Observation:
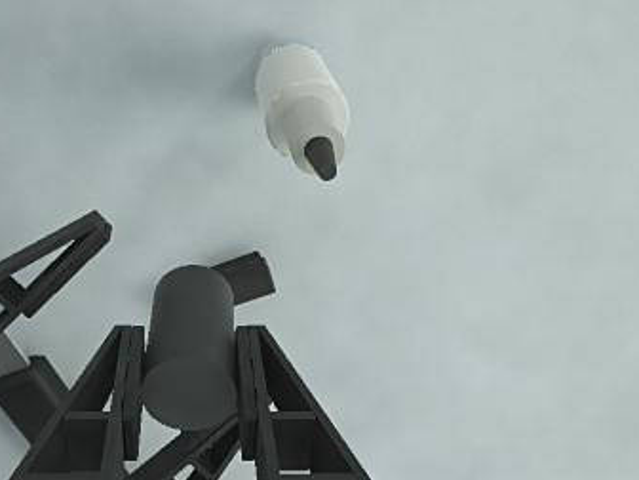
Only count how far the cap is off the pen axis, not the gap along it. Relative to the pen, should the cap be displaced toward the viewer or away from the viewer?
Toward the viewer
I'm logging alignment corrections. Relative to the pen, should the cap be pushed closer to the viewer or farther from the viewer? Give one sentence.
It should be pushed closer to the viewer.
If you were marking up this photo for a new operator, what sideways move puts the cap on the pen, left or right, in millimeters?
Right, 28.4 mm
